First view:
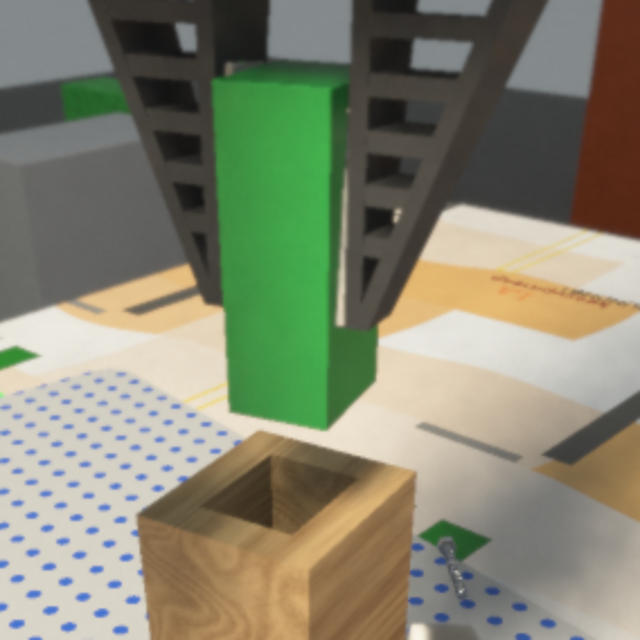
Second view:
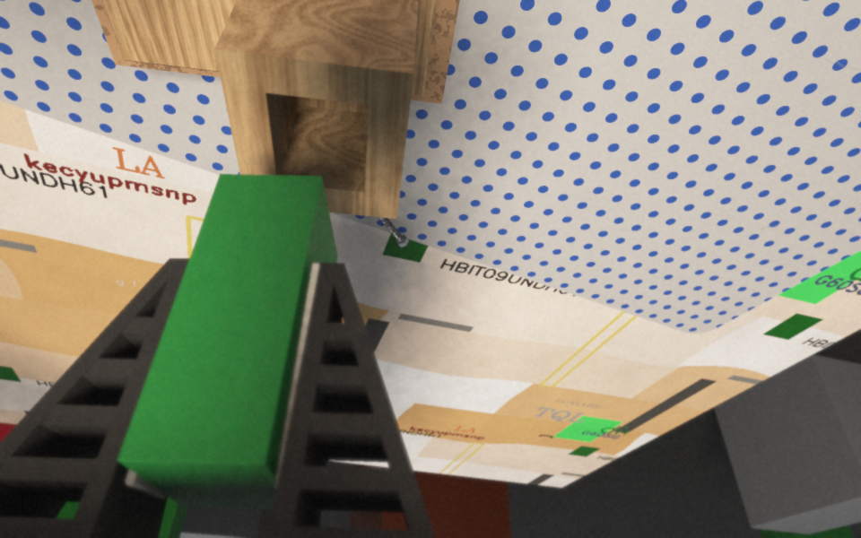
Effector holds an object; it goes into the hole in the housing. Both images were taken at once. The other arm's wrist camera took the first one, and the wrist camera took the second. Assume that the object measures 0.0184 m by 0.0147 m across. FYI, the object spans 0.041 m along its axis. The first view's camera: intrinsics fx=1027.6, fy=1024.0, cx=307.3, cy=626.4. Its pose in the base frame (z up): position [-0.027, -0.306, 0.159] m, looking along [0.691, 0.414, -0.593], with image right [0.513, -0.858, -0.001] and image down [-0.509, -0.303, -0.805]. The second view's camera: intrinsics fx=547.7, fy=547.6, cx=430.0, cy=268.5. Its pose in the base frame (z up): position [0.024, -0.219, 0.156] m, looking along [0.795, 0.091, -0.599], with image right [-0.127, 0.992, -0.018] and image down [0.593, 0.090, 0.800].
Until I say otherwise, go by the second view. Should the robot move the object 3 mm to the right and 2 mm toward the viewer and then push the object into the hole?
Not yet. Turn the object 7° clockwise, as seen from its tail end. Then make that move, and slide it straight in.
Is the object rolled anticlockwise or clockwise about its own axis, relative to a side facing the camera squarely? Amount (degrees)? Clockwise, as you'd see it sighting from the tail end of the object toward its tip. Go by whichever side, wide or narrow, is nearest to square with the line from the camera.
20° anticlockwise
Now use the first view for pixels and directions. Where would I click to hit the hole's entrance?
[281, 492]
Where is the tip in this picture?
[304, 397]
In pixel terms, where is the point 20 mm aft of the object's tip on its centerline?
[304, 253]
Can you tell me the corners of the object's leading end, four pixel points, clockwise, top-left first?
[228, 413], [285, 366], [376, 381], [326, 432]
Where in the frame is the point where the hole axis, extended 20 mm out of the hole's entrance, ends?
[278, 366]
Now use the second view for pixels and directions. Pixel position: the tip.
[283, 217]
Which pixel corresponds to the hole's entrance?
[319, 147]
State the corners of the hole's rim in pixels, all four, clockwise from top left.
[265, 92], [368, 104], [364, 192], [277, 183]
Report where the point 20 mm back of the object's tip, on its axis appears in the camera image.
[257, 327]
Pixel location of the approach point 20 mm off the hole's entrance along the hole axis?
[301, 235]
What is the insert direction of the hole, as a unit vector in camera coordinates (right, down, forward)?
[0.02, -0.80, 0.60]
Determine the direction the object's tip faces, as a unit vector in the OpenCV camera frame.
[0.02, -0.80, 0.60]
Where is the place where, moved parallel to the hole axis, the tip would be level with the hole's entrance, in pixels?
[299, 150]
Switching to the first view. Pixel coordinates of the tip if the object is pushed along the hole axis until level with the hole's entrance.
[305, 494]
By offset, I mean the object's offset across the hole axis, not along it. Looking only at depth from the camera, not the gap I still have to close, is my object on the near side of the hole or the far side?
It's on the near side.
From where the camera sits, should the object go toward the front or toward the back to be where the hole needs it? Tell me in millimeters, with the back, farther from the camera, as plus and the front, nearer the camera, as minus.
+1 mm
